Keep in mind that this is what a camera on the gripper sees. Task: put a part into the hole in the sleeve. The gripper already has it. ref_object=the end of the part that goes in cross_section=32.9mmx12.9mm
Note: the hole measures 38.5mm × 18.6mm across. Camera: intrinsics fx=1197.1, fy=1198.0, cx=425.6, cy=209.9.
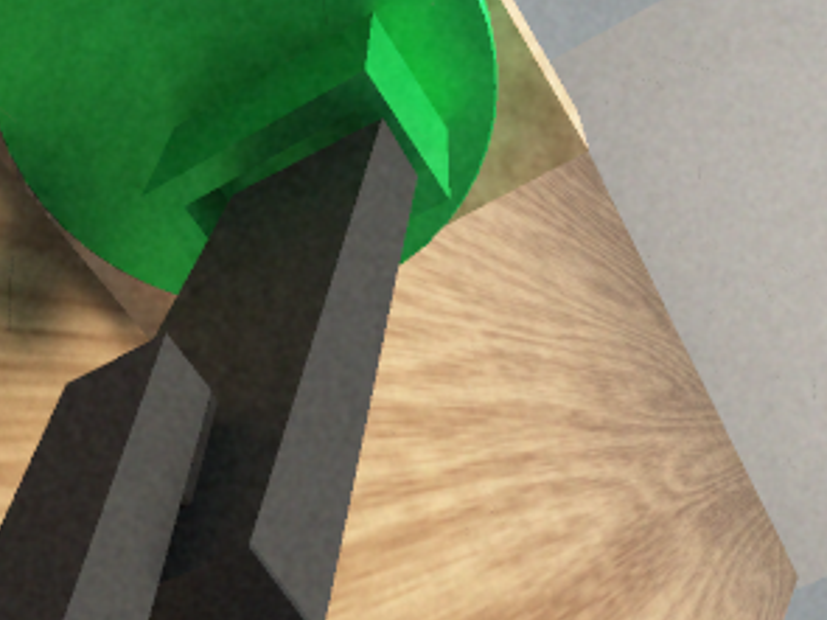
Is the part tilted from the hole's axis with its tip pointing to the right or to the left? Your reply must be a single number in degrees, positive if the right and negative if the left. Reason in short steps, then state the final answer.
Tip at (324, 184)
50 mm back along its center line: (274, 315)
If it were straight, that would be at (299, 329)
The difference has a component of 27.2 px to the left
At about 6.73 px/mm, that's 27.2 / 6.73 = 4.0 mm
Its tail end leans asin(4.0 / 50) = 5° that way, so its tip points to the right
Answer: 5

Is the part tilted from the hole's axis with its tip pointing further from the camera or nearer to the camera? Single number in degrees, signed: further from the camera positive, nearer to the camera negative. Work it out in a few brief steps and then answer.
Tip at (324, 184)
50 mm back along its center line: (274, 315)
If it were straight, that would be at (299, 329)
The difference has a component of 7.8 px nearer to the camera
At about 5.67 px/mm, that's 7.8 / 5.67 = 1.4 mm
Its tail end leans asin(1.4 / 50) = 2° that way, so its tip points further from the camera
Answer: 2

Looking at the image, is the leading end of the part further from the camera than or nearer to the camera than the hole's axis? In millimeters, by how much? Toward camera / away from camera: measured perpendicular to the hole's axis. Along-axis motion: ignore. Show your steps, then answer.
Tip at (324, 184), hole at (295, 197)
Gap along the axis ≈ 1.4 mm
Pushed straight in, it lands at (325, 181)
Its miss has a component of 22.0 px nearer to the camera
Scale that way ≈ 4.75 px/mm
Offset = 22.0 / 4.75 = 4.6 mm
Answer: Nearer, 4.6 mm

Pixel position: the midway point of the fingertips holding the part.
(204, 467)

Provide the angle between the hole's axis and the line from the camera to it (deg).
27°

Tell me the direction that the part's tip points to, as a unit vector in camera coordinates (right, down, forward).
[0.07, -0.41, 0.91]

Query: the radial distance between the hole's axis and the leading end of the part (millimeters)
6.7 mm
